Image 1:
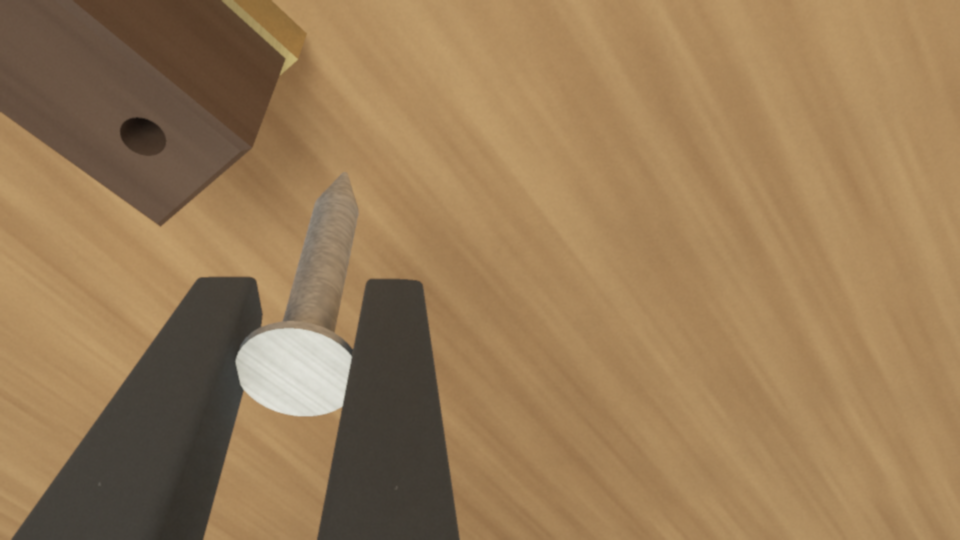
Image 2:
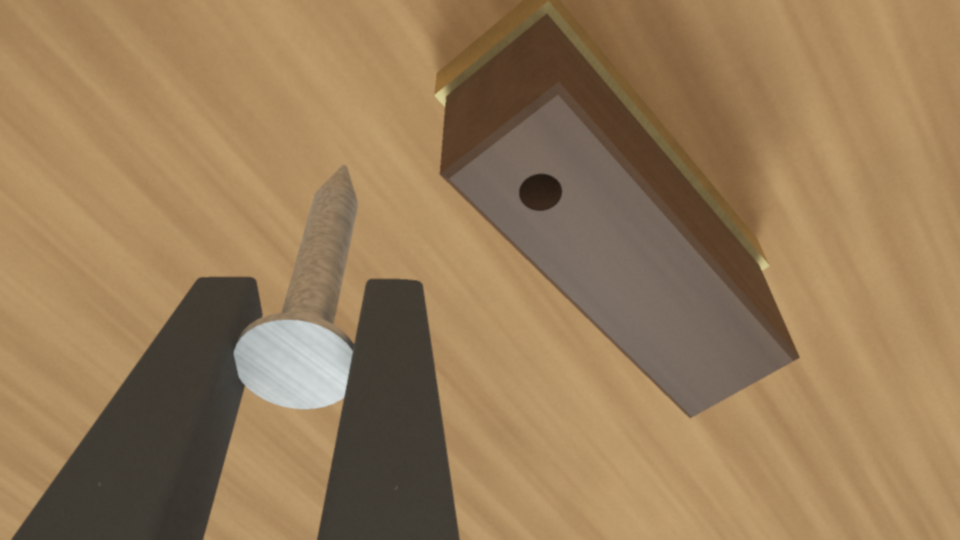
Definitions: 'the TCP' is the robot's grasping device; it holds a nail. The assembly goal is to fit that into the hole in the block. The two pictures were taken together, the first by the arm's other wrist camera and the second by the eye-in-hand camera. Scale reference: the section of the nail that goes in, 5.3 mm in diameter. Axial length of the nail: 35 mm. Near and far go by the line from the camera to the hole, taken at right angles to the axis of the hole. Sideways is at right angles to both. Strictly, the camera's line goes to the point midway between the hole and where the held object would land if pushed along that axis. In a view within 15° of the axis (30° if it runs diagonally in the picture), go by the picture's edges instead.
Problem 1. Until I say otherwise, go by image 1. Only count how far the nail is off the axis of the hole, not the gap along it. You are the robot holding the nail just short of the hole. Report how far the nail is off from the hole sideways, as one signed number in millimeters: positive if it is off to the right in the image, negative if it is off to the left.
+24.0 mm
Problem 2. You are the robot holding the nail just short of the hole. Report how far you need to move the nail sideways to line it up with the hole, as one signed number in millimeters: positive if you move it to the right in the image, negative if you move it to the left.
-24.0 mm
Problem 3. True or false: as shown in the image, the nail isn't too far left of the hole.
True
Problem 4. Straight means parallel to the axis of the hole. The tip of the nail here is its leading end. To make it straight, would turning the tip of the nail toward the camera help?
Yes
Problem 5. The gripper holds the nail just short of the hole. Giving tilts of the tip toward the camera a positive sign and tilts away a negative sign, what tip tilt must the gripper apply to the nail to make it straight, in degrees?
+2°
